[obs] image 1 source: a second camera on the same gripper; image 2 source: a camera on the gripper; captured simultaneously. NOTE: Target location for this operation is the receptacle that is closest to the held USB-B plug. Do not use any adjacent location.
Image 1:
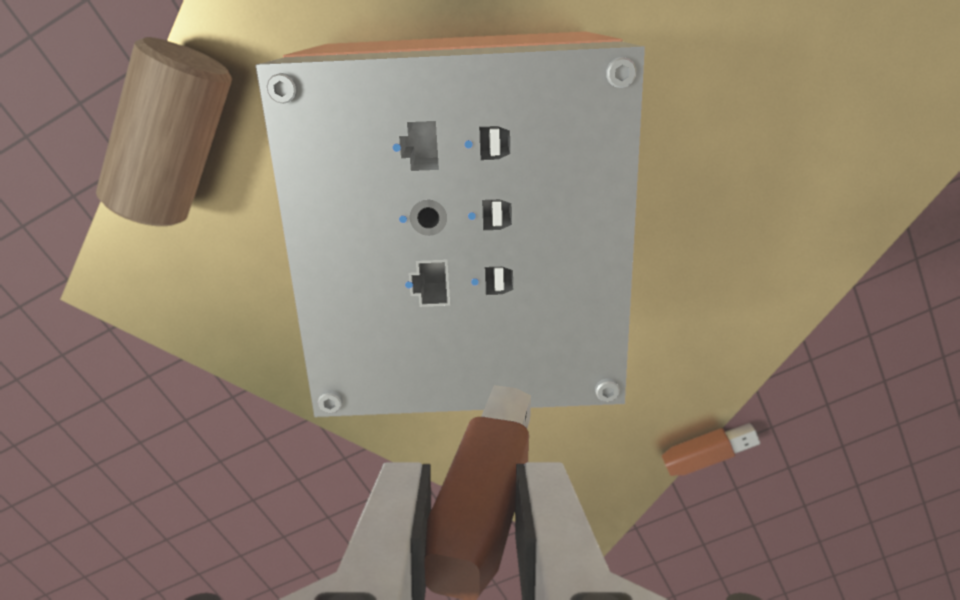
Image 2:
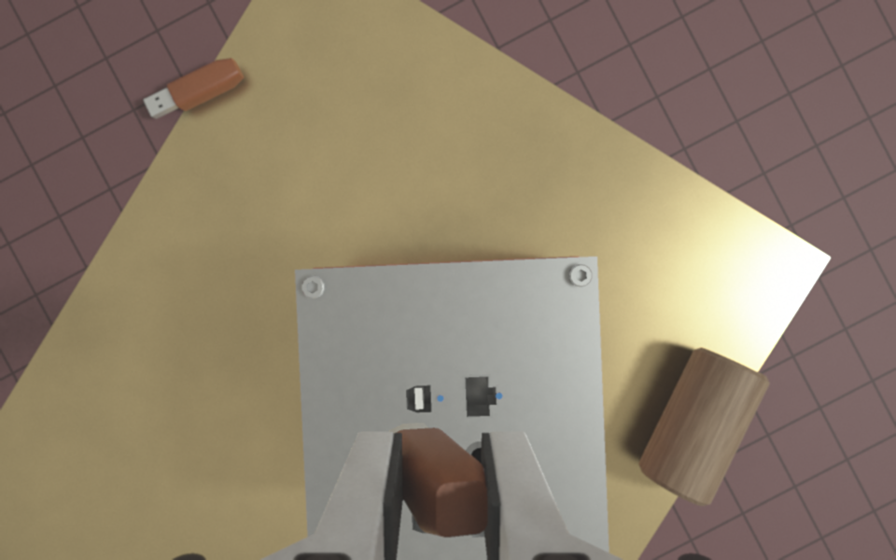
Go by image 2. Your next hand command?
Tilt the held USB-B plug's rear end 15° left and 3° down in the image, pivoting on its leading end. Roll it 3° counterclockwise, as seen from its rear end. Move the held USB-B plug 3.1 mm down in the image. Then guide it straight in.
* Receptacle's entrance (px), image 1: (499, 280)
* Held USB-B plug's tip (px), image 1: (512, 404)
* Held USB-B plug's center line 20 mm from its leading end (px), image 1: (488, 471)
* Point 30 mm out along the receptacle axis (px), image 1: (505, 330)
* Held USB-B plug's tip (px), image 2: (406, 442)
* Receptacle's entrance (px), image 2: (418, 399)
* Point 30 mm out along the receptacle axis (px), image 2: (413, 424)
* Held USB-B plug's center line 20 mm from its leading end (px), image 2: (427, 467)
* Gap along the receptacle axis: 55.8 mm
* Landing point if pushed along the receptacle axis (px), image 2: (418, 389)
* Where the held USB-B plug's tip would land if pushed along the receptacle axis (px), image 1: (499, 290)
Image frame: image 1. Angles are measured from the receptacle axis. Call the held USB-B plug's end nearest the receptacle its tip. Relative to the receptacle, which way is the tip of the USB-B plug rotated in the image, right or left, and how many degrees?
Right, 15 degrees
